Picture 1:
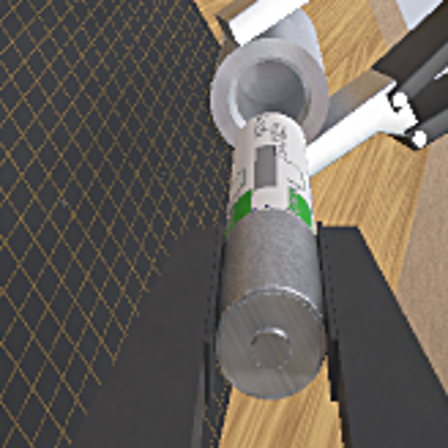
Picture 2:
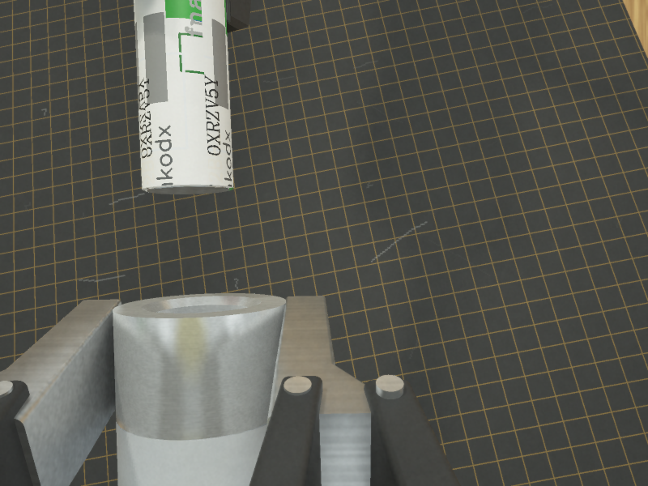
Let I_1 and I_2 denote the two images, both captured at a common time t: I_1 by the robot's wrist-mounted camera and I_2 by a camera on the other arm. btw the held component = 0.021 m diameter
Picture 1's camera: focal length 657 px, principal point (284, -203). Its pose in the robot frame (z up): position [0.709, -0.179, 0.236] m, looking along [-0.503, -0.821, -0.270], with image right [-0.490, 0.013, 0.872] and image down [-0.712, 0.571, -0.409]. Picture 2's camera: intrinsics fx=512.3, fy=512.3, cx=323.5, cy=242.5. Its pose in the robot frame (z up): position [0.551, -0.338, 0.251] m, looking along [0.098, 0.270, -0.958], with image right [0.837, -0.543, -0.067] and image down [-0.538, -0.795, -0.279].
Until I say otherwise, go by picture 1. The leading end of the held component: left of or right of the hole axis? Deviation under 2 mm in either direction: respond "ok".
ok
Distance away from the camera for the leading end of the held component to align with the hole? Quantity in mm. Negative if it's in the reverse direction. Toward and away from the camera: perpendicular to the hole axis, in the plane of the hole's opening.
-3.3
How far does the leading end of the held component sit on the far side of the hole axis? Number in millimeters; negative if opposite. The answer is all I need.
3.3
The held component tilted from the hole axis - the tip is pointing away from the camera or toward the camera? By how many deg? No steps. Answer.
1 degree toward
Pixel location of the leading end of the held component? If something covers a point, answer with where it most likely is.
(270, 148)
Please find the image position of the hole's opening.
(269, 98)
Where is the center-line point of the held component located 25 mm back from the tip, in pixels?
(270, 199)
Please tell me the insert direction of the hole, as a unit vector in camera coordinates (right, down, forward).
[-0.02, 0.04, 1.00]
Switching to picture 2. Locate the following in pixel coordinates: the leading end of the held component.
(188, 190)
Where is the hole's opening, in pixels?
(202, 303)
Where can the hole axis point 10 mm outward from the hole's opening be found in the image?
(201, 261)
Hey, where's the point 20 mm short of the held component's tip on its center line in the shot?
(185, 106)
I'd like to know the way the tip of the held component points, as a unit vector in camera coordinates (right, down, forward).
[0.04, 1.00, 0.01]
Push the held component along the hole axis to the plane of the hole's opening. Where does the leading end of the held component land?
(191, 303)
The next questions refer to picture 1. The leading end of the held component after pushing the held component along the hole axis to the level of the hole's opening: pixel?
(270, 108)
